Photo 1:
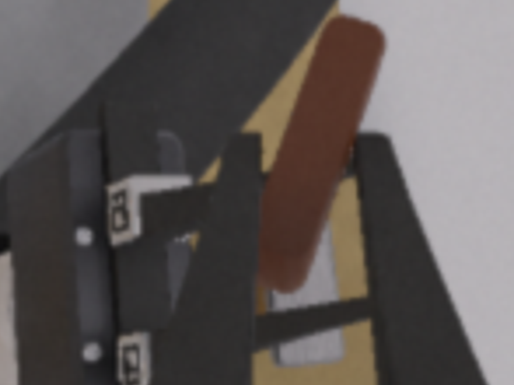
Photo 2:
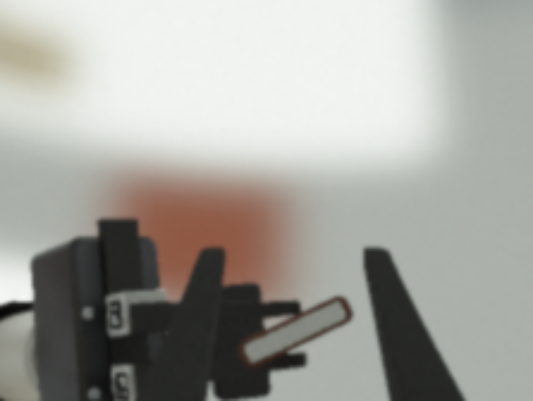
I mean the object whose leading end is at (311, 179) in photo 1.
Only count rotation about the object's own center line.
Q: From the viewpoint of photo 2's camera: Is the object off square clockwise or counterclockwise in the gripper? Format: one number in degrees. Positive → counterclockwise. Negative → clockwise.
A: 19
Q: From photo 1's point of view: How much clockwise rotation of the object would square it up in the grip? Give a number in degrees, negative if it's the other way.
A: -19
